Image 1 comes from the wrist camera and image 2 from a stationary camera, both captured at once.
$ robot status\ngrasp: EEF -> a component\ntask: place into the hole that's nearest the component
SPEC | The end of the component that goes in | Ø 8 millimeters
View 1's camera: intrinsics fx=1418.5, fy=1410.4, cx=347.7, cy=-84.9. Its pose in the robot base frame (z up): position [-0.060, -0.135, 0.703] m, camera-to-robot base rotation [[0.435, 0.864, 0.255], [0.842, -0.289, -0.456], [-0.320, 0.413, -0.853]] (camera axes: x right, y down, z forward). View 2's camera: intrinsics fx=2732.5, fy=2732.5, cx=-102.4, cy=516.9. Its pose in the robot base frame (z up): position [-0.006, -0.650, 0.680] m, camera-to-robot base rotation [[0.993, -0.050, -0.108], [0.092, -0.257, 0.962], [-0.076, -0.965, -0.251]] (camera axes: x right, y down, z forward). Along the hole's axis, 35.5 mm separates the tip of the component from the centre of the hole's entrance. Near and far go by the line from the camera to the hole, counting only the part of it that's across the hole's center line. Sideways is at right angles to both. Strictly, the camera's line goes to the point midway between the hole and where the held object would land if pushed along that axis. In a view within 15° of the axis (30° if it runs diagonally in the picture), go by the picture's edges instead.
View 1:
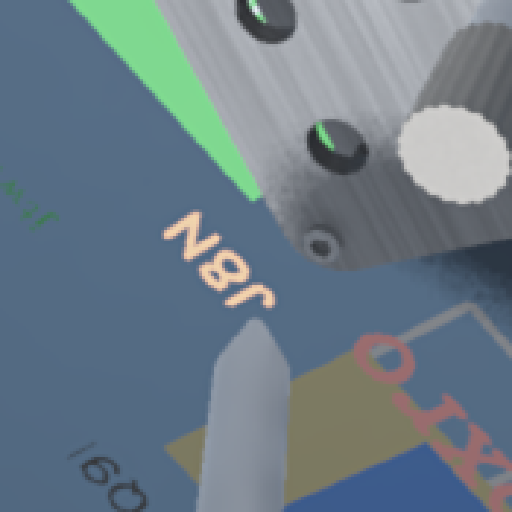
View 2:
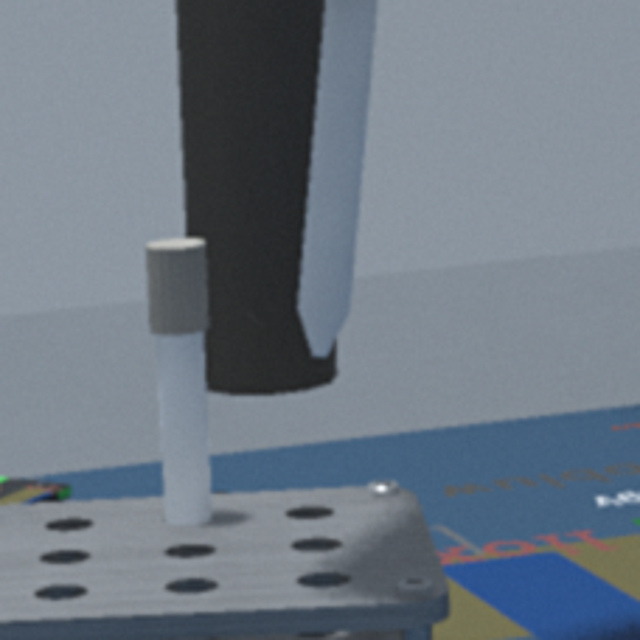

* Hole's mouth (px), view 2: (323, 579)
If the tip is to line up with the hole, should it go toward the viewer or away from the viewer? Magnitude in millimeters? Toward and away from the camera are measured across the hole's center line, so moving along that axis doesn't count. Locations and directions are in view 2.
Toward, 2.8 mm
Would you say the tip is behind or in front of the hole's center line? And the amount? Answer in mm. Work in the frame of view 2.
Behind, 2.8 mm
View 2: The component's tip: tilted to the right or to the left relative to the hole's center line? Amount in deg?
Left, 7°
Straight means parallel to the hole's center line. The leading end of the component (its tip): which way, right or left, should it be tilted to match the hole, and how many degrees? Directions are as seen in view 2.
Right, 7°
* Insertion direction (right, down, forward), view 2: [0.08, 0.97, 0.25]
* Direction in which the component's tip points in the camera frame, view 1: [0.00, -0.43, 0.90]
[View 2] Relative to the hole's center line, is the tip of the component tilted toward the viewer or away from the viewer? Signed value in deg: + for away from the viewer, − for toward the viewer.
-17
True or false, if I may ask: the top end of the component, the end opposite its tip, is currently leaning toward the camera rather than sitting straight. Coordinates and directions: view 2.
False
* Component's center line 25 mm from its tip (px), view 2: (334, 197)
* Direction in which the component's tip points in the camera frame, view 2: [-0.09, 1.00, -0.02]
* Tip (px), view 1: (255, 325)
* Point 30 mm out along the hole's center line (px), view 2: (316, 394)
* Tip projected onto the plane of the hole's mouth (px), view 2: (328, 574)
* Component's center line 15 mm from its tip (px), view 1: (246, 428)
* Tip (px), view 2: (319, 356)
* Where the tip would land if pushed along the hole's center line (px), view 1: (357, 147)
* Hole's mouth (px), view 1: (337, 147)
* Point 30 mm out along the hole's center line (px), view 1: (250, 292)
